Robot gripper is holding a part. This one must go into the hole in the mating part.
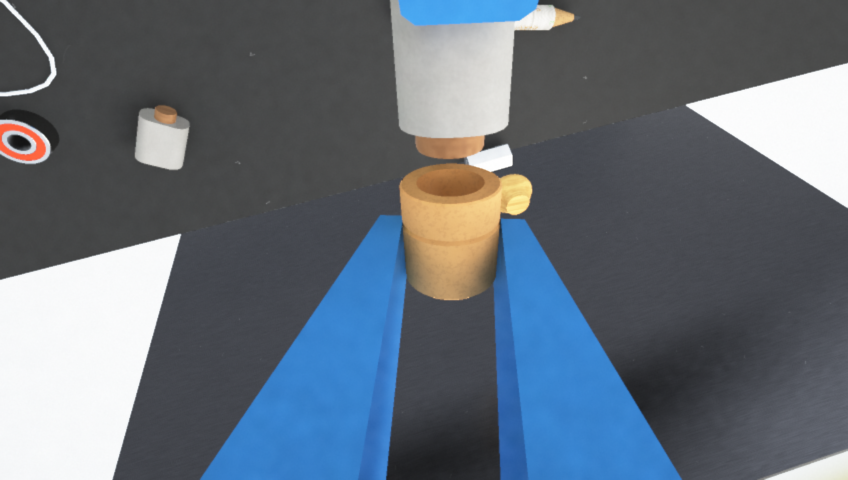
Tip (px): (449, 147)
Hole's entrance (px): (450, 181)
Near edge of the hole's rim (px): (450, 196)
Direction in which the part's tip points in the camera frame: [0.04, 0.85, 0.53]
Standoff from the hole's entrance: 7.3 mm
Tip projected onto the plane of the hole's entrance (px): (450, 181)
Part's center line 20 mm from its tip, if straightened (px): (449, 36)

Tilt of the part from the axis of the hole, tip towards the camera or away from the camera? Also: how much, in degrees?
Away, 0.1°

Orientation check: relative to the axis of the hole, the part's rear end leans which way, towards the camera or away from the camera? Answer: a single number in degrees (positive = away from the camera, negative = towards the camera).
-0.1

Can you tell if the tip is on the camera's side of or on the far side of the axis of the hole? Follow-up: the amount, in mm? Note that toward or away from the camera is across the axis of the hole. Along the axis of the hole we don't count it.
Far side, 0.3 mm

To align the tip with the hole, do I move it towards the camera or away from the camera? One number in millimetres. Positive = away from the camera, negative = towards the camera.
-0.3
